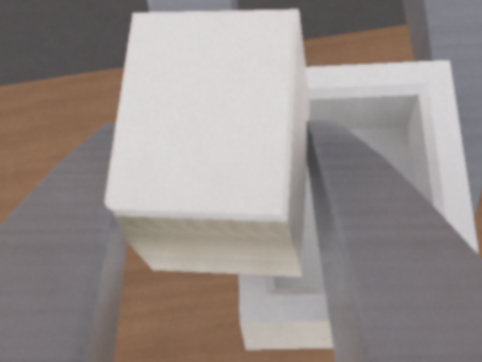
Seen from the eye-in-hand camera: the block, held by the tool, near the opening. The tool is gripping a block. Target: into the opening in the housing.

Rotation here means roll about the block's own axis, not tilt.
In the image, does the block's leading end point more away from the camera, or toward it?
away

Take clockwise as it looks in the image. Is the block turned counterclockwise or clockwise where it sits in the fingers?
clockwise

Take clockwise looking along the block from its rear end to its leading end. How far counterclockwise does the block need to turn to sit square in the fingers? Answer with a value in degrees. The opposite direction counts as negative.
6
